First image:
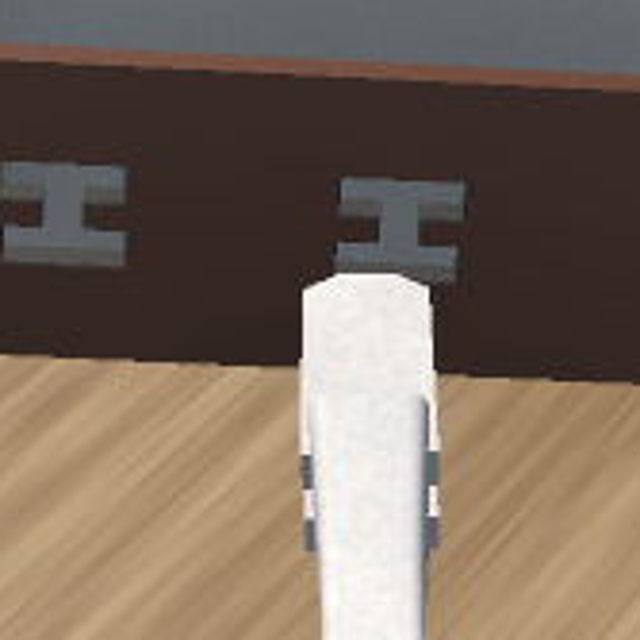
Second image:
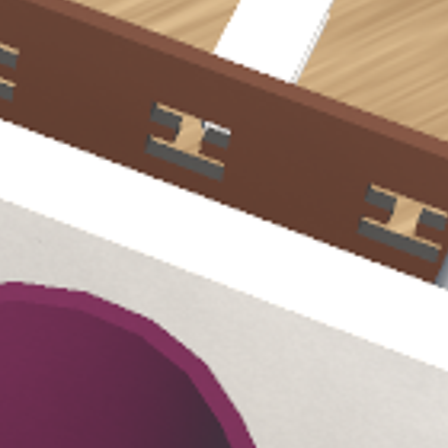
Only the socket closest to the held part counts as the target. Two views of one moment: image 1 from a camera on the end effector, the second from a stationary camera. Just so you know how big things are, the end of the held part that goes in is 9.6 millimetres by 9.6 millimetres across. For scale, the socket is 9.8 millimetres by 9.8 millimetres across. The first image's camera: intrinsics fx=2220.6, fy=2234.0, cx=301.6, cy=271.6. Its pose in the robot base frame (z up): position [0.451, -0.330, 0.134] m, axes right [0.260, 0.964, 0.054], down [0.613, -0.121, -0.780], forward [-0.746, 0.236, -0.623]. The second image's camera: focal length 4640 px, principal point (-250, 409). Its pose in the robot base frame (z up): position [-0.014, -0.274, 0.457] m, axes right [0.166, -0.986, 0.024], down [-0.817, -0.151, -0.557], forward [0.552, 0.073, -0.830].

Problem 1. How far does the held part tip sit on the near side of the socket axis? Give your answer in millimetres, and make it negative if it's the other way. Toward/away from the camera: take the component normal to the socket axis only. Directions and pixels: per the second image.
-3
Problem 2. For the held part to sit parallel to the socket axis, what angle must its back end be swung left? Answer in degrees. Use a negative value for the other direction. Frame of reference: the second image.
0
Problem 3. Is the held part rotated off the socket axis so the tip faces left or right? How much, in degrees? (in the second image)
0 deg
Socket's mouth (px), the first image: (399, 232)
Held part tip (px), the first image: (365, 295)
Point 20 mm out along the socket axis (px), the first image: (407, 402)
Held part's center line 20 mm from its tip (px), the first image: (370, 473)
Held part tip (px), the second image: (223, 128)
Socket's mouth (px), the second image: (194, 127)
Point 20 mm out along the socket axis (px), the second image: (257, 7)
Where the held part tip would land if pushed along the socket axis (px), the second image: (211, 152)
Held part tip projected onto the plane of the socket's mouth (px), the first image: (365, 264)
